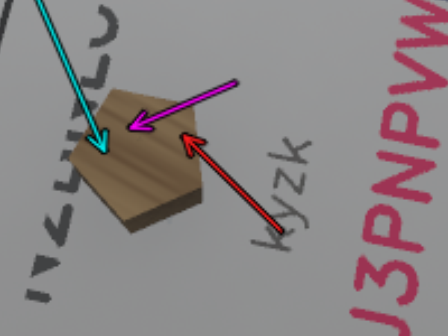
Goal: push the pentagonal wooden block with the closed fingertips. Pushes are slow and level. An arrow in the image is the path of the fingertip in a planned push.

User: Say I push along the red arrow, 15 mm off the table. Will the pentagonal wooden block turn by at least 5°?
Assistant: Yes.
